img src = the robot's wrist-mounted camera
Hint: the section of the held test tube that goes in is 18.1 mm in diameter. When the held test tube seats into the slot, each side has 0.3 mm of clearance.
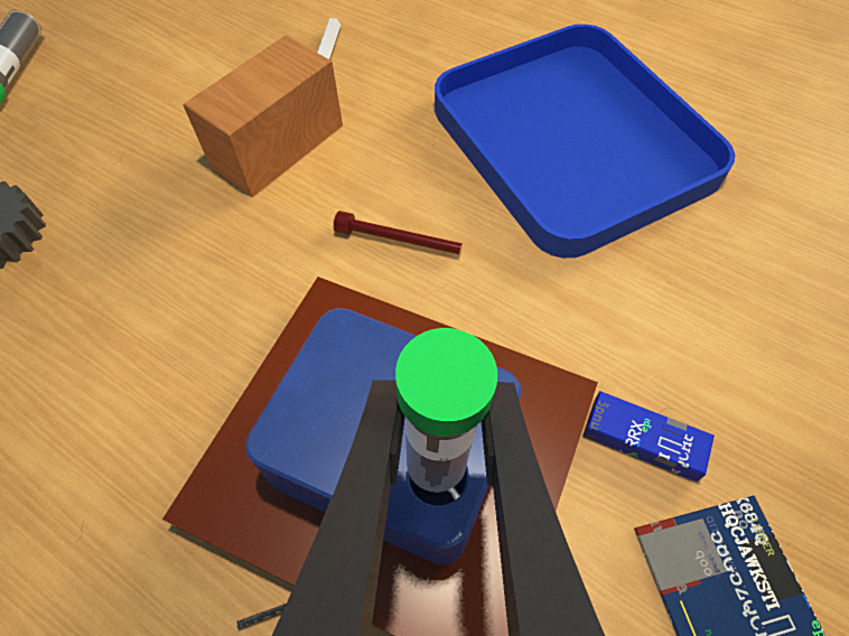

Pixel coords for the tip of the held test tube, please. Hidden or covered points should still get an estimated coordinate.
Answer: (436, 462)
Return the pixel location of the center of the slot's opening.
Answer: (438, 475)
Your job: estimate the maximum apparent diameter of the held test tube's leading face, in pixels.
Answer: 53
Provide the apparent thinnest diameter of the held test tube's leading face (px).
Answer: 52
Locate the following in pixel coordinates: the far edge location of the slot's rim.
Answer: (438, 446)
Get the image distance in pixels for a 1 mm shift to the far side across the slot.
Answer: 3.1
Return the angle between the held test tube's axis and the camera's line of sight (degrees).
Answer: 17
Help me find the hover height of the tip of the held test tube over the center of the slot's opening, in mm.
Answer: 10
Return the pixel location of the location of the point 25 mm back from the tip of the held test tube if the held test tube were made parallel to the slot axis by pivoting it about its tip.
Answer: (436, 435)
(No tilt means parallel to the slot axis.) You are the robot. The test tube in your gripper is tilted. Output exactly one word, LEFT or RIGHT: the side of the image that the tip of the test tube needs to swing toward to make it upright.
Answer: RIGHT
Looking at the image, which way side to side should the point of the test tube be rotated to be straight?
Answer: Right
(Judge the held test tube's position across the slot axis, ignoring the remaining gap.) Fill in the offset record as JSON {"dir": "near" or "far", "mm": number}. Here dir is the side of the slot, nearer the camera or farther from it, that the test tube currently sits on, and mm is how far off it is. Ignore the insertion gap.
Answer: {"dir": "far", "mm": 1}
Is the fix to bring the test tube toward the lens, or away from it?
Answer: Toward the lens, 1 mm.
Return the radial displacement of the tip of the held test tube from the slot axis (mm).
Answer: 1
